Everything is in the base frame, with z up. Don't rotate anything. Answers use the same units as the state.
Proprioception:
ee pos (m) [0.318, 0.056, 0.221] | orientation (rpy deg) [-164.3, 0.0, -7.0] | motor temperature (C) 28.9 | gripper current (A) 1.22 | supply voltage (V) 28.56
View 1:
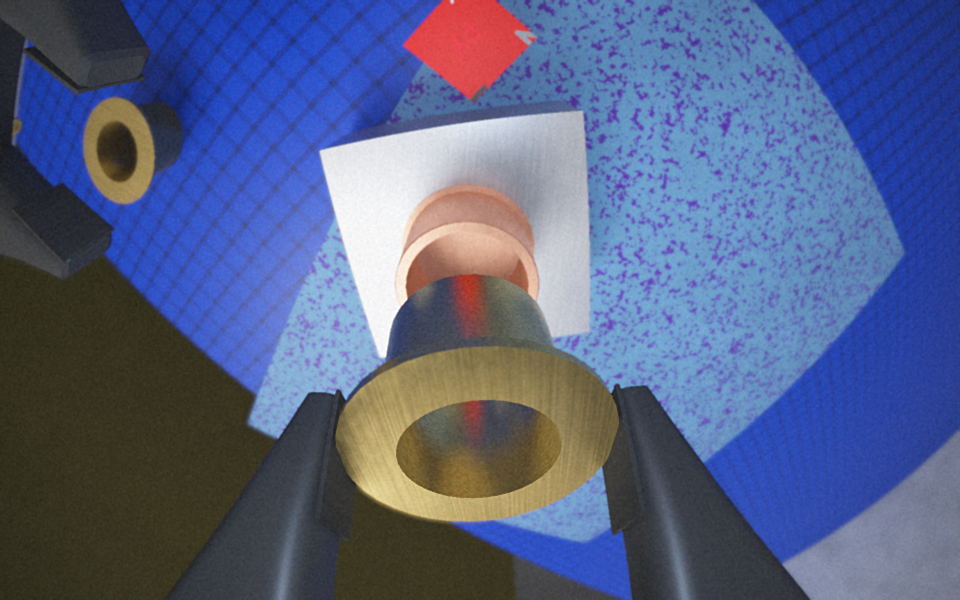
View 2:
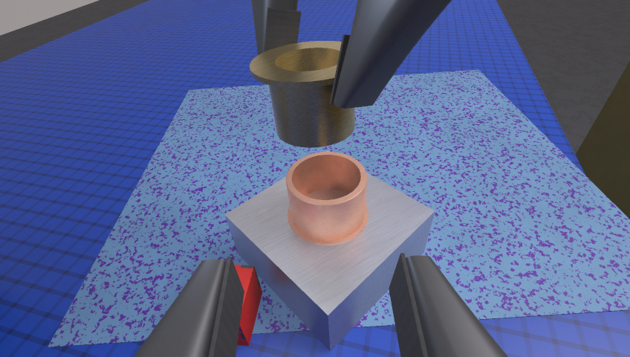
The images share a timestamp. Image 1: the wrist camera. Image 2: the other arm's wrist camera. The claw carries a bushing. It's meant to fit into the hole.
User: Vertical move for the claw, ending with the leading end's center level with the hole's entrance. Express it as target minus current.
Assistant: [0.000, 0.000, -0.030]
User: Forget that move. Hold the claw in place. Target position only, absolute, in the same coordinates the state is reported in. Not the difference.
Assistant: [0.318, 0.056, 0.221]
